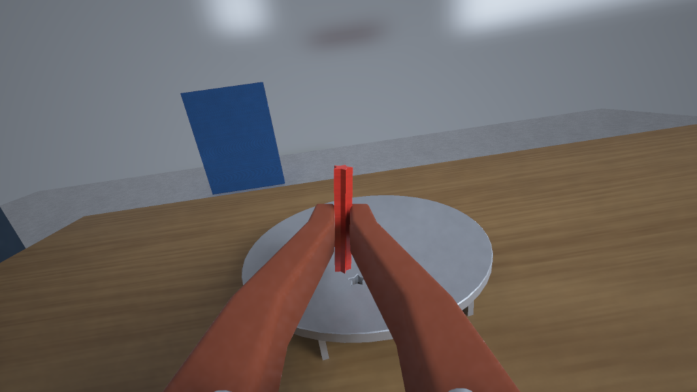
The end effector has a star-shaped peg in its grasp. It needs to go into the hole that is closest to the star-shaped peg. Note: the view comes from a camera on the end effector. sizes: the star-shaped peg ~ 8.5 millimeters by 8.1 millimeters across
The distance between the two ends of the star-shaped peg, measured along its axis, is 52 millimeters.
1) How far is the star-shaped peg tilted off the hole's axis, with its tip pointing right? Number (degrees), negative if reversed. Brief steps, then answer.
Tip at [342, 269]
50 mm back along its center line: [342, 171]
If it were straight, that would be at [326, 172]
The difference has a component of 15.7 px right
At about 2.32 px/mm, that's 15.7 / 2.32 = 6.8 mm
Its top leans asin(6.8 / 50) = 8° that way, so its tip points left
Answer: -8
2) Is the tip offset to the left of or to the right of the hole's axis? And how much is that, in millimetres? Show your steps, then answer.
Tip at [342, 269], hole at [357, 279]
Gap along the axis ≈ 9.0 mm
Pushed straight in, it lands at [344, 283]
Its miss has a component of 13.1 px left
Scale that way ≈ 1.97 px/mm
Offset = 13.1 / 1.97 = 6.6 mm
Answer: left, 6.6 mm
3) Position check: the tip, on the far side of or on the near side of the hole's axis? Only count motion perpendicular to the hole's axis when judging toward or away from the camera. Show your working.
Tip at [342, 269], hole at [357, 279]
Gap along the axis ≈ 9.0 mm
Pushed straight in, it lands at [344, 283]
Its miss has a component of 2.1 px to the near side
Scale that way ≈ 1.24 px/mm
Offset = 2.1 / 1.24 = 1.7 mm
Answer: near side
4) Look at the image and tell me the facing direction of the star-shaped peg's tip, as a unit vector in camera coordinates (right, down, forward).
[-0.01, 0.93, 0.37]
